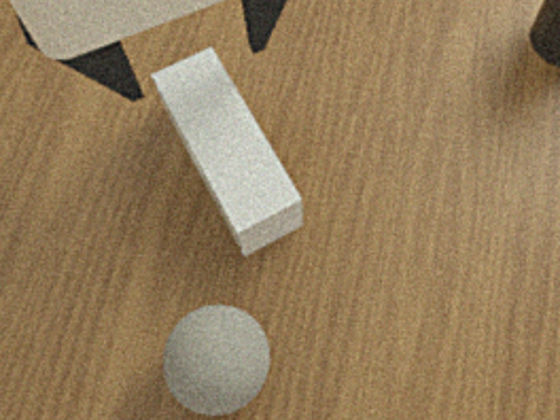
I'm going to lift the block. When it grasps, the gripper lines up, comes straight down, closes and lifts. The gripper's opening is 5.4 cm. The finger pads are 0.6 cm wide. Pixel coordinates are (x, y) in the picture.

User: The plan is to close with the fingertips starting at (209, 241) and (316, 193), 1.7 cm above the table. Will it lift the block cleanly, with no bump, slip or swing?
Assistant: Yes.
